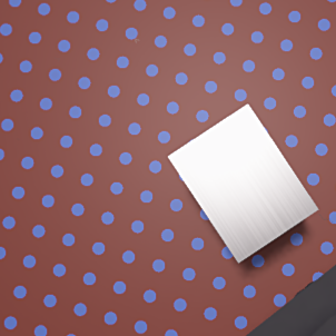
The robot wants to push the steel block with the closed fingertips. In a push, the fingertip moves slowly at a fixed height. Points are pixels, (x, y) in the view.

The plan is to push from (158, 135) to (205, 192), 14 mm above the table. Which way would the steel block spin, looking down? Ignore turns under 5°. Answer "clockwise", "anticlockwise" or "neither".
anticlockwise
